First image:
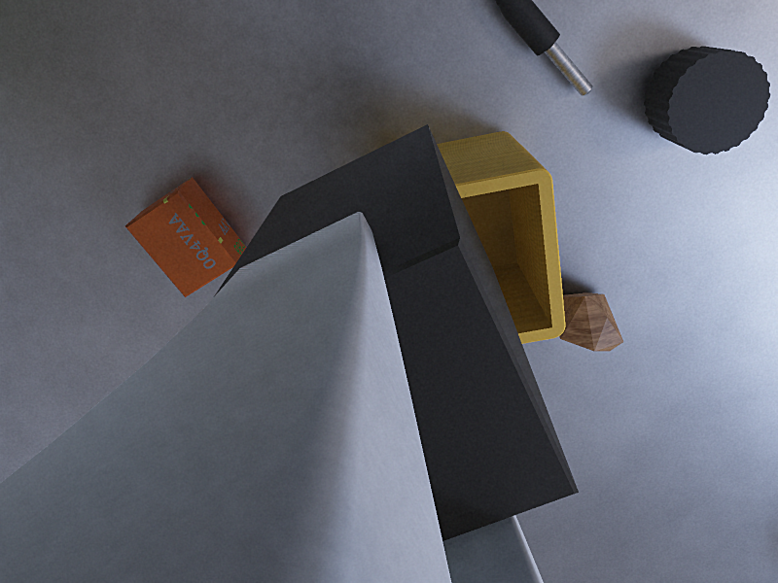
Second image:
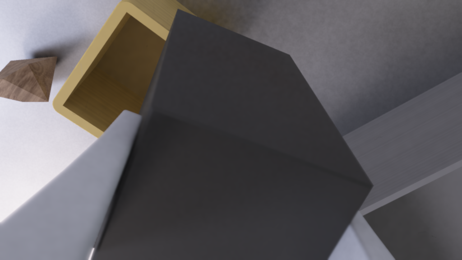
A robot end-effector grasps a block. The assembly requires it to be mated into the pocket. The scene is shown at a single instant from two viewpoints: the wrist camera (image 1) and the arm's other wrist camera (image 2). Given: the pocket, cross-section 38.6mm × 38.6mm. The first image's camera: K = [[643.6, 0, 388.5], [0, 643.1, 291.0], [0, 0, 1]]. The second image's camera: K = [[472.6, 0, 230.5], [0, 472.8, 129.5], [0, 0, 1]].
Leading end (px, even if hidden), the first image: (388, 231)
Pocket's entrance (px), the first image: (467, 273)
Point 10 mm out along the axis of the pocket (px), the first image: (473, 289)
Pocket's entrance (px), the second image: (144, 95)
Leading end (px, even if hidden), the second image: (212, 85)
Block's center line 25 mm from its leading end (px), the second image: (213, 114)
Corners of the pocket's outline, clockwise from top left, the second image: (126, 11), (226, 85), (159, 168), (62, 105)
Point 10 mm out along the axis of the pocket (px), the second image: (139, 106)
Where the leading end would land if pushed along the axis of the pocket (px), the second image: (212, 83)
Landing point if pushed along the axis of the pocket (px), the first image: (388, 228)

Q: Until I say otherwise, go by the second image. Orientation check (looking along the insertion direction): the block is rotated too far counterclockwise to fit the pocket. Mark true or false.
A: True

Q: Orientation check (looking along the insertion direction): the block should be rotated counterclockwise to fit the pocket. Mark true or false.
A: False

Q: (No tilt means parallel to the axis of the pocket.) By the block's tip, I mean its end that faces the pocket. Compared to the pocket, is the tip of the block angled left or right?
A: Left.

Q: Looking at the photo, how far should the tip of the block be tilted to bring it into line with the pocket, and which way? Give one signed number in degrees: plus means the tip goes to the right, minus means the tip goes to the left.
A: 2°

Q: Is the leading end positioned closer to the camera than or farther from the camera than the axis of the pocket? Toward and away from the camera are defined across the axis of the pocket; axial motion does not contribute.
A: Closer

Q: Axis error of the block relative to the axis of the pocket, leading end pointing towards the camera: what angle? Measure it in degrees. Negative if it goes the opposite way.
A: -1

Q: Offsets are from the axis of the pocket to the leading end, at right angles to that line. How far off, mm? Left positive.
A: -20.5 mm

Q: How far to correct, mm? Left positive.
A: 20.5 mm

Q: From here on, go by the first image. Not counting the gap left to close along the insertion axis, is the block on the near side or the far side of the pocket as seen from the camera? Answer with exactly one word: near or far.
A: near

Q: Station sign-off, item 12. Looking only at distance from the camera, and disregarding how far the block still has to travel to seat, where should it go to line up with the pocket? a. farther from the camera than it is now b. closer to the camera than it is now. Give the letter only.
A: a
